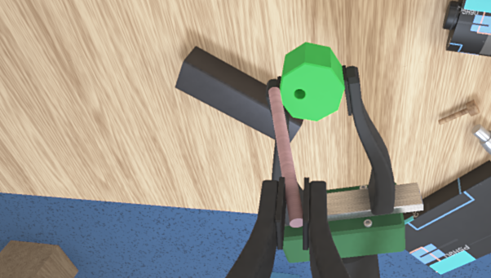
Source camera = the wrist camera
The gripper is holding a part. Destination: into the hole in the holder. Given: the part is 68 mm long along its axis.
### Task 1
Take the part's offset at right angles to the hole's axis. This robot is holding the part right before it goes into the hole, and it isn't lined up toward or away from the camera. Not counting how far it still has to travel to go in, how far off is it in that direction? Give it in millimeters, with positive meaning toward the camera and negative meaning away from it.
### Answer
+4 mm
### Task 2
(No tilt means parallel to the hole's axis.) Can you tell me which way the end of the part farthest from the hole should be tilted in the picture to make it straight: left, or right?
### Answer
Left
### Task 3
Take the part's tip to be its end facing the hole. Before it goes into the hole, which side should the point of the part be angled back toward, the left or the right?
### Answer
It should be angled back toward the right.
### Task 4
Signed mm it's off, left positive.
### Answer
11 mm
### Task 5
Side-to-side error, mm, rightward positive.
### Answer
-11 mm
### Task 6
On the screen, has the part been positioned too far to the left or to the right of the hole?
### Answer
It has been positioned too far to the left.
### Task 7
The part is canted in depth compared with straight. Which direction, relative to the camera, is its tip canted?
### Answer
Toward the camera
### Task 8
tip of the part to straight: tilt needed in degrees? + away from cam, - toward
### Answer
+5°
